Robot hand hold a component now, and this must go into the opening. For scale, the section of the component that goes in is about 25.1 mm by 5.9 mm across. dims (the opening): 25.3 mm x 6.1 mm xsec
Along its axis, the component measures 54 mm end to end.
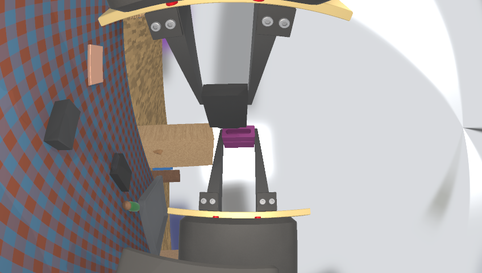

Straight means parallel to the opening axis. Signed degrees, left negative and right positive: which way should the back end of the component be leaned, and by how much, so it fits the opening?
-2°

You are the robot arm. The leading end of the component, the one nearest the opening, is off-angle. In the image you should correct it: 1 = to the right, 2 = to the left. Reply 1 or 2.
1

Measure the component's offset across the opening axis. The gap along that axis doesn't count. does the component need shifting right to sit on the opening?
yes

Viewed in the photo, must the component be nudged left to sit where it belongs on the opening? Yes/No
No

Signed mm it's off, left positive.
8.9 mm

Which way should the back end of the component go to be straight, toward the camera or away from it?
Away from the camera, by 4°.

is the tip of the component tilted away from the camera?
yes

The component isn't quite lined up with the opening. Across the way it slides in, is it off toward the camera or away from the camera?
away

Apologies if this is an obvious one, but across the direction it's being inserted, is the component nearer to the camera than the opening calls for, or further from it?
further

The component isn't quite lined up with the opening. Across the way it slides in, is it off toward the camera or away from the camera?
away
